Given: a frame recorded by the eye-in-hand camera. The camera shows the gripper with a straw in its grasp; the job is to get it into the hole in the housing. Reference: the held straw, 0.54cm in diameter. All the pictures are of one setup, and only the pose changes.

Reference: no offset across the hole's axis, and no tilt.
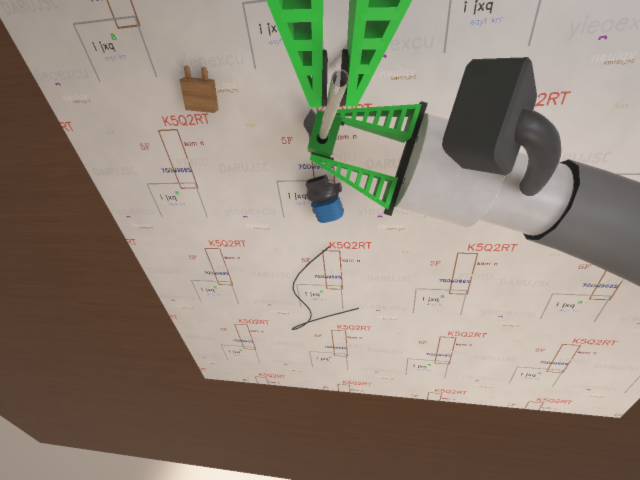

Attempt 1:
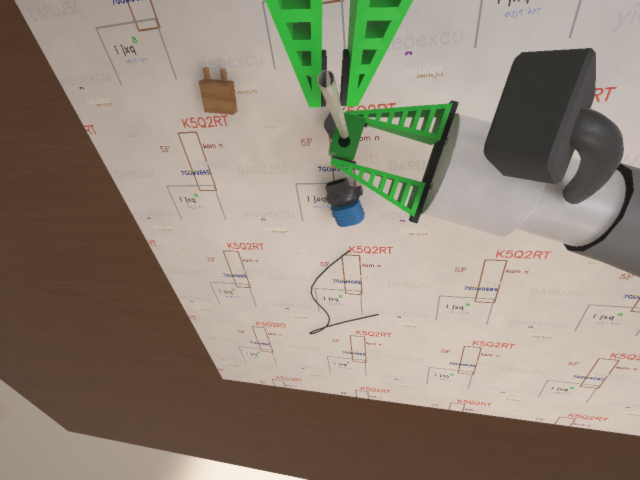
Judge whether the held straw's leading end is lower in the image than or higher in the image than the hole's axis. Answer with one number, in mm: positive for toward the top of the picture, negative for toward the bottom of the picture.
4.2

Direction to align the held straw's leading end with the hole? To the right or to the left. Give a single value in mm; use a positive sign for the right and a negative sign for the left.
0.1

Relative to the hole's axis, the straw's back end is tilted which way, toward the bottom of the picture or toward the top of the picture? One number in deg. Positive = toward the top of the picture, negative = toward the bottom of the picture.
0
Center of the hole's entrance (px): (344, 141)
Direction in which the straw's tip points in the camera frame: [0.13, -0.16, 0.98]

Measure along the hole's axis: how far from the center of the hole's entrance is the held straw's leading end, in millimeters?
Hard to tell from nearly end-on: about 1 to 26 mm. A side view would help.

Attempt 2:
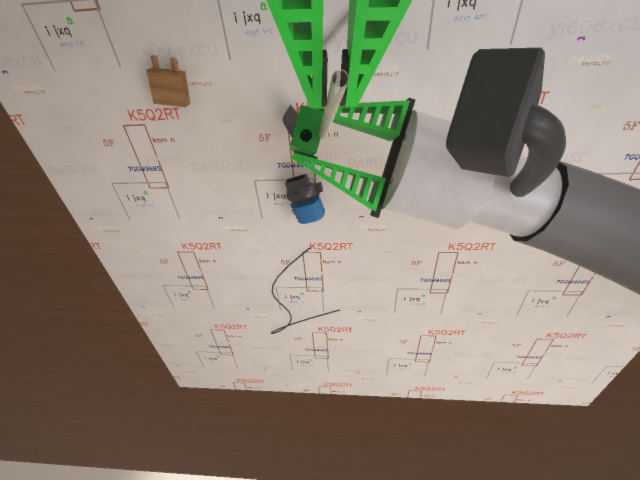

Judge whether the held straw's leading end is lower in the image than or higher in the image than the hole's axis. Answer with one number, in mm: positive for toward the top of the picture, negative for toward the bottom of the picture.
0.3

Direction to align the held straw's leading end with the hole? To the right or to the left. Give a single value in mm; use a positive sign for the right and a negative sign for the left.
-11.9

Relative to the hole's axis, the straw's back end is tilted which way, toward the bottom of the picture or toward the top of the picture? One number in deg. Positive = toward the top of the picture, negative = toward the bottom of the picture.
0
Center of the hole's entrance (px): (306, 135)
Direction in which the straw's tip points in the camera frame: [-0.03, -0.16, 0.99]

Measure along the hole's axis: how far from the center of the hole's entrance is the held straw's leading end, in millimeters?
Hard to tell from nearly end-on: about 0 to 23 mm. A side view would help.
